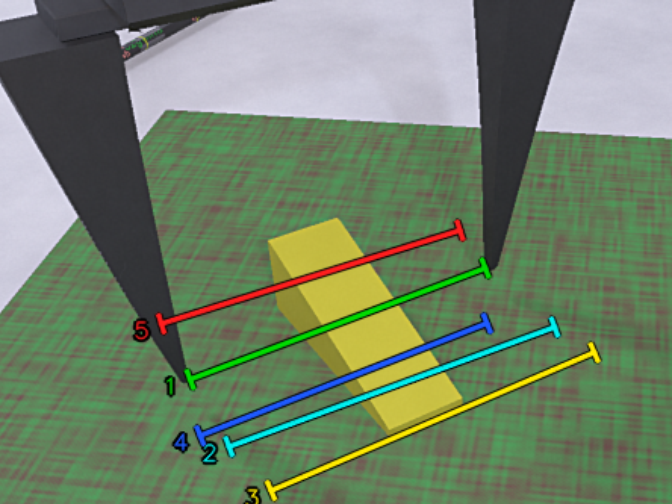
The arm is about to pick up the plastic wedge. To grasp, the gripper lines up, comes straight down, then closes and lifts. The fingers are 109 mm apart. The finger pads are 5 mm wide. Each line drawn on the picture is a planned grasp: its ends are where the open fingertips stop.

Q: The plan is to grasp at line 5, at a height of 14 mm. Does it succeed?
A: Yes.
